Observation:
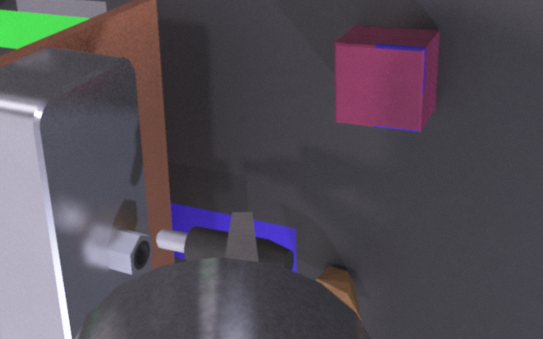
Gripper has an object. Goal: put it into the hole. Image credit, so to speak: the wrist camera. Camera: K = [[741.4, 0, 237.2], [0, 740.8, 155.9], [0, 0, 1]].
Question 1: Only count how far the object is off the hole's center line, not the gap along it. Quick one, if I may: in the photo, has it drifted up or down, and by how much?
Up, 5.9 mm
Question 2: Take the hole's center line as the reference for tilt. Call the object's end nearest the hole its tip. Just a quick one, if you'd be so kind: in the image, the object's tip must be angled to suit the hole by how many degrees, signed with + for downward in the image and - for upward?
-2.4°
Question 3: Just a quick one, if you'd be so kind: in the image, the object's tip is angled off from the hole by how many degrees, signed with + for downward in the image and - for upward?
+2.4°
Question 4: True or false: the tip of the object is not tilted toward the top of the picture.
True
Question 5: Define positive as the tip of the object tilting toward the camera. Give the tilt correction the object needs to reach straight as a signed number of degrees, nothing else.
2.9
